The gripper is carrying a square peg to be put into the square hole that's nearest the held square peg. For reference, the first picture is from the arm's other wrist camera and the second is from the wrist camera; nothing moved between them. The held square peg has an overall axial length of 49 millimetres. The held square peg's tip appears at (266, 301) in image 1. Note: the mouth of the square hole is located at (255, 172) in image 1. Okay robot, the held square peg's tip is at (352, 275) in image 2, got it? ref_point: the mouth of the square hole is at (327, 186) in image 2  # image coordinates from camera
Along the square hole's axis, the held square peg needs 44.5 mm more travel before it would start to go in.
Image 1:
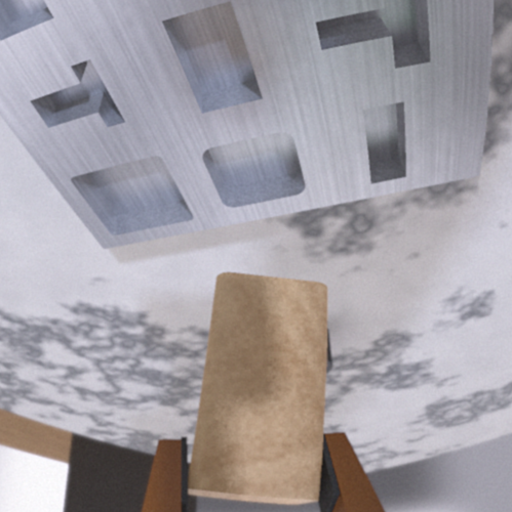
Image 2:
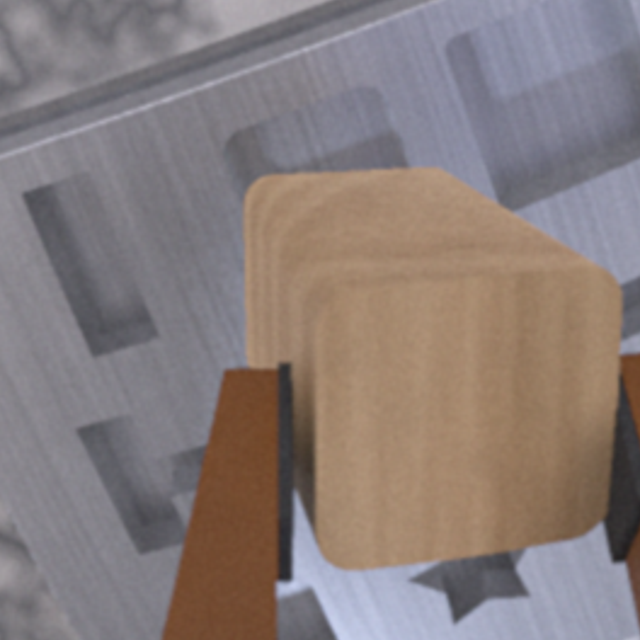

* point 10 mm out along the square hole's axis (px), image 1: (258, 196)
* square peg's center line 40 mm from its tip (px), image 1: (252, 459)
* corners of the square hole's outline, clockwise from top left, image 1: (198, 150), (291, 129), (307, 193), (225, 209)
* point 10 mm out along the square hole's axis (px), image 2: (332, 204)
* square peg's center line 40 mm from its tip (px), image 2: (443, 388)
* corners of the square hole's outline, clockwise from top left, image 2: (216, 138), (379, 78), (435, 230), (275, 288)
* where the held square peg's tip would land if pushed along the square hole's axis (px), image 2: (323, 177)
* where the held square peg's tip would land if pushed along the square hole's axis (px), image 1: (257, 176)
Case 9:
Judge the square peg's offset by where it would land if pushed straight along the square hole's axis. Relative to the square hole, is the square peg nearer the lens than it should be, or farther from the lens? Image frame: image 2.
Nearer
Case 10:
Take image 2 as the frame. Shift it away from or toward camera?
Away
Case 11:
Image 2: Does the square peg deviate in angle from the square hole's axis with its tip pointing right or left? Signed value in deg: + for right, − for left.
-7
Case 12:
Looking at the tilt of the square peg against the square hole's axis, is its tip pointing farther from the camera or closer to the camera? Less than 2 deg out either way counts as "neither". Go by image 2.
farther
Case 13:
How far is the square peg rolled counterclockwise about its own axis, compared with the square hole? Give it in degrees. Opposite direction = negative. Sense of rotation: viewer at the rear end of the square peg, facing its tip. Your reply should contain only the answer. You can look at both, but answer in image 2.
-20
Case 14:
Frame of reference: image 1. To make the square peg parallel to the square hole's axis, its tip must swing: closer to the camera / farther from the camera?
farther
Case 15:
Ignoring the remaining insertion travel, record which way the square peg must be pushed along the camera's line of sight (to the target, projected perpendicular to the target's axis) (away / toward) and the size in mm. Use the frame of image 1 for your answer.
Toward, 1.5 mm
